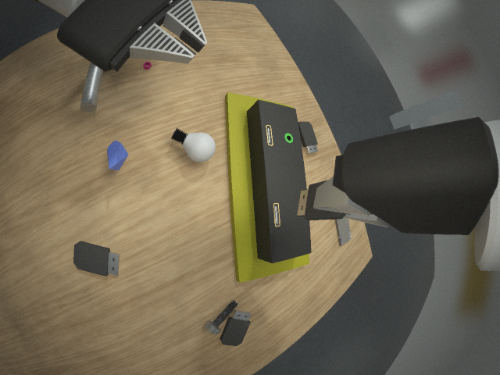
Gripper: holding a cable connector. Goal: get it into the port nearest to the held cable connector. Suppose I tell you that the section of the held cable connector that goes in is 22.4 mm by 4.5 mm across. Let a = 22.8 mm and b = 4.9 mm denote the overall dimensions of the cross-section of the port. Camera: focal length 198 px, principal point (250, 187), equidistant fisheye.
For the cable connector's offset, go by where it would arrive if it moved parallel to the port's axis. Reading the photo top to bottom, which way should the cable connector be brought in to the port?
Toward the bottom
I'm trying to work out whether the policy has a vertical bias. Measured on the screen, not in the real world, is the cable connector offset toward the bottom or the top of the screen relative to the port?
Top
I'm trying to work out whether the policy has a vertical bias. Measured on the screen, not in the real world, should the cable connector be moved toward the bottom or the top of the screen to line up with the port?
Bottom
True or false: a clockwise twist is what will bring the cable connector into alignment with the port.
False
